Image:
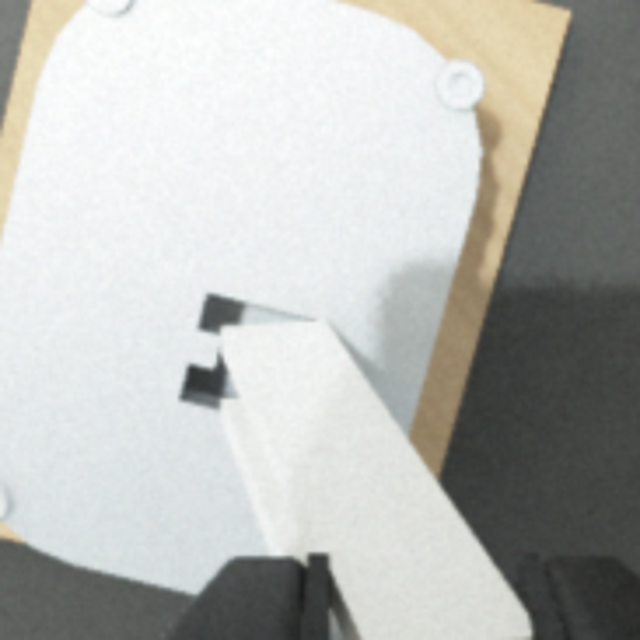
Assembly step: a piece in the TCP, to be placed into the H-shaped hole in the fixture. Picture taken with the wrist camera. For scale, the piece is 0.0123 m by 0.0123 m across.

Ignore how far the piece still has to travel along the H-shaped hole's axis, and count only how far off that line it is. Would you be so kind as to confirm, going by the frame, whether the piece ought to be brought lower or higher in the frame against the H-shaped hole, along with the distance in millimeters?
Higher, 1 mm
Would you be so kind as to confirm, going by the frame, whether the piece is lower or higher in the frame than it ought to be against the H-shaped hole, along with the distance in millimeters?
Lower, 1 mm
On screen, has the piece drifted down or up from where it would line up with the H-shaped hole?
Down
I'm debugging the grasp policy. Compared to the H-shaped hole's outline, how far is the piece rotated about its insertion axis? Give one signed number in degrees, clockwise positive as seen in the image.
-15°
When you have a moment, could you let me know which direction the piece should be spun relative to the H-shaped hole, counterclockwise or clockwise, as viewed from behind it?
Clockwise
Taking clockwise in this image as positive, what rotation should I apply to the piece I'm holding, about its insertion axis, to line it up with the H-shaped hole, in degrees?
+15°
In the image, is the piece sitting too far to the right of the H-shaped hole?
Yes
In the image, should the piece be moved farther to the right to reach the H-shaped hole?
No
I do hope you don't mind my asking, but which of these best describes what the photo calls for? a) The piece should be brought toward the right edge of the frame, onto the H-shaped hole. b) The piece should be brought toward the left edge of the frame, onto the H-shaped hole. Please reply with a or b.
b
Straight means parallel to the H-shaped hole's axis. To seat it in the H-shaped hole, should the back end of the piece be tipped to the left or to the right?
left
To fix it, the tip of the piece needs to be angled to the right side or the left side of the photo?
It needs to be angled to the right side.
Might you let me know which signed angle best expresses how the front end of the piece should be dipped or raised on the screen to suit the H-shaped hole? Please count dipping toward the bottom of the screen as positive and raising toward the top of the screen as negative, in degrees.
+10°
